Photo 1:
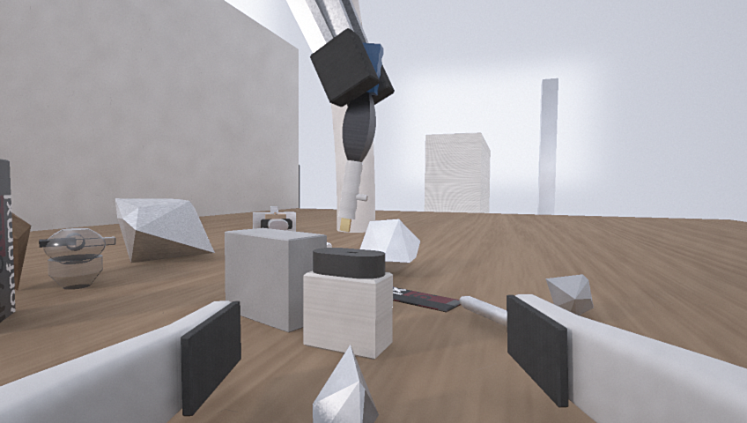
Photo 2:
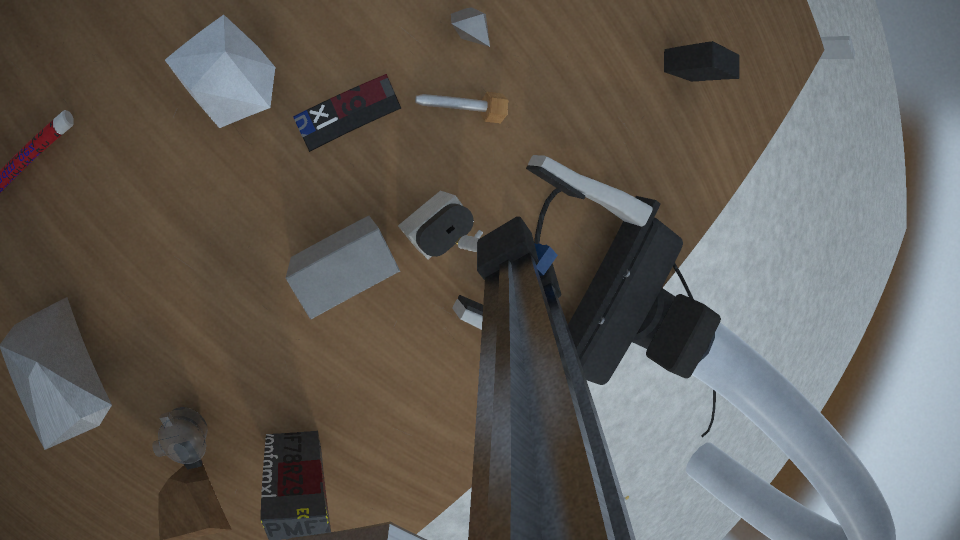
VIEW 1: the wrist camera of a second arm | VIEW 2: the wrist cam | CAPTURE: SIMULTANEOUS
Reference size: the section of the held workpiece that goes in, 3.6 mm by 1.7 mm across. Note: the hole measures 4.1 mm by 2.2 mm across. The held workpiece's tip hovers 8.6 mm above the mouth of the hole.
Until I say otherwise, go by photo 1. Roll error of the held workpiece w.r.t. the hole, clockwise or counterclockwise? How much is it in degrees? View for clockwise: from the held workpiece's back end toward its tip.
Hard to tell from this view: probably between 3.0° clockwise and 31.0° counterclockwise. I'd look again from closer, or from another side.

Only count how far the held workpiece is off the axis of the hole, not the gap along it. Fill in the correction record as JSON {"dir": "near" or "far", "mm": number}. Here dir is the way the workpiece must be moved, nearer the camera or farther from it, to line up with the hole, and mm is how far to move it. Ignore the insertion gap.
{"dir": "far", "mm": 2.8}

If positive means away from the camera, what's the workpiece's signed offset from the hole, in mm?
-2.8 mm

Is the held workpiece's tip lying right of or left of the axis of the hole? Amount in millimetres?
Left, 2.8 mm

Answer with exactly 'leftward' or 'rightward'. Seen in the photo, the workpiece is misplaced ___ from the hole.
leftward

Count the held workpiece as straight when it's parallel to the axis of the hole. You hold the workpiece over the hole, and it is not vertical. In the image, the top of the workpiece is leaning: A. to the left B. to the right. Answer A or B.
B

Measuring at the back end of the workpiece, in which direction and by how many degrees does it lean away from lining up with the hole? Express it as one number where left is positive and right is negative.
-7.8°

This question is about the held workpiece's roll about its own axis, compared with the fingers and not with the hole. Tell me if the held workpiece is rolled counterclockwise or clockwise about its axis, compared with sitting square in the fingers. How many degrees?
Can't tell exactly from this view: somewhere between 16.0° clockwise and 18.0° counterclockwise. I'd look again from closer, or from another side.

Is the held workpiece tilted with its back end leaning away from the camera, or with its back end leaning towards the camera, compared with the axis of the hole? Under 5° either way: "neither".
neither

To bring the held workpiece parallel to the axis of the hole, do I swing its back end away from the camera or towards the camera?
Away
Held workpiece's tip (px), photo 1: (344, 231)
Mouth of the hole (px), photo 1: (351, 252)
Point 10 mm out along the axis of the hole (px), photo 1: (352, 226)
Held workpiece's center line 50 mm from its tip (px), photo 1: (363, 98)
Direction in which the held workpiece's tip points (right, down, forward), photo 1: [-0.15, 0.99, 0.08]
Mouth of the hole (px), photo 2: (450, 229)
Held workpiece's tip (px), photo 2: (459, 240)
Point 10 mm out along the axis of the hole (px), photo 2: (457, 233)
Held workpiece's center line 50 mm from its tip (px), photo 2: (515, 253)
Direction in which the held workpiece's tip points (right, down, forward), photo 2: [-0.45, -0.15, 0.88]
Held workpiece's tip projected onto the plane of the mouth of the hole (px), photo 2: (453, 237)
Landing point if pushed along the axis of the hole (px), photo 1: (344, 253)
